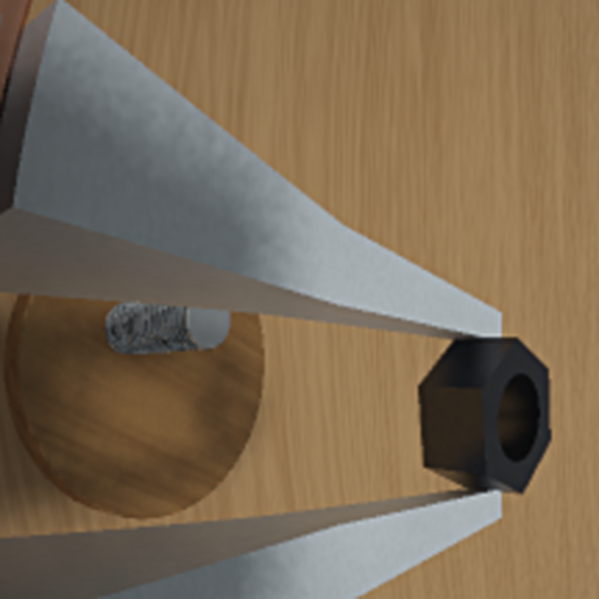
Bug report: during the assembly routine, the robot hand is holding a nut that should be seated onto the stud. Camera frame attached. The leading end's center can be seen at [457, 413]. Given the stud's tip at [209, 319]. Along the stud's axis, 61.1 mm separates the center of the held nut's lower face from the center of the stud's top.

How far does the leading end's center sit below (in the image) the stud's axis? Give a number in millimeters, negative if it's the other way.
+17

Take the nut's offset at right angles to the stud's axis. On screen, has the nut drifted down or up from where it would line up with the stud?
Down

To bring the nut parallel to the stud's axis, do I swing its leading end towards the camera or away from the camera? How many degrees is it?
0°

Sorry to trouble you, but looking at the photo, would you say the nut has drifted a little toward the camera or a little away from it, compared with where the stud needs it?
toward

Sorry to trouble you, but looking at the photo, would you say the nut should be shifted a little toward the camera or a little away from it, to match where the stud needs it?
away

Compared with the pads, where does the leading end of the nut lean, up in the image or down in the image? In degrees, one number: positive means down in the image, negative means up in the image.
-4

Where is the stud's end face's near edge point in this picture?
[186, 318]

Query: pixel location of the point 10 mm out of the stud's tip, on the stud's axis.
[240, 316]

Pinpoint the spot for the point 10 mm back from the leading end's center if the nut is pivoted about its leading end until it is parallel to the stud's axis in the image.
[518, 415]

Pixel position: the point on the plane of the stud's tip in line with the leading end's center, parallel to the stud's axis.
[200, 404]
